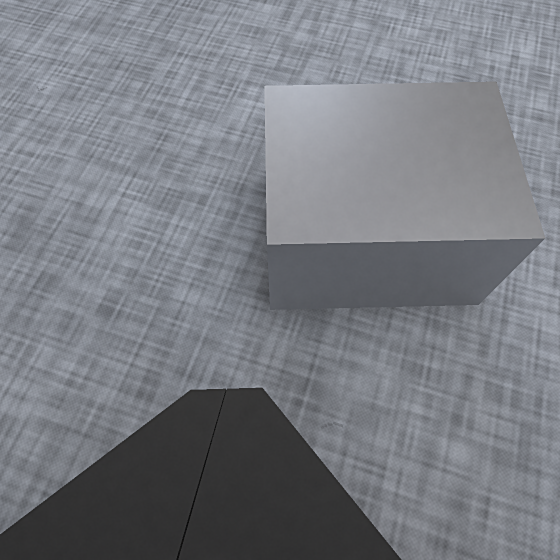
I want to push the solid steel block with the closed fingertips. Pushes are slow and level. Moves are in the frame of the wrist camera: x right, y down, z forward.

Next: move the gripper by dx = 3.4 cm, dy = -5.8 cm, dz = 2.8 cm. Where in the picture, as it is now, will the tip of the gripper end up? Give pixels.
(370, 161)

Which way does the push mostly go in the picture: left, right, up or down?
up

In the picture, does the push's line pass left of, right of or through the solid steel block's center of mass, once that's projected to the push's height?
Left of it

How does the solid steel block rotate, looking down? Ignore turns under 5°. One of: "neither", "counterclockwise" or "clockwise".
clockwise
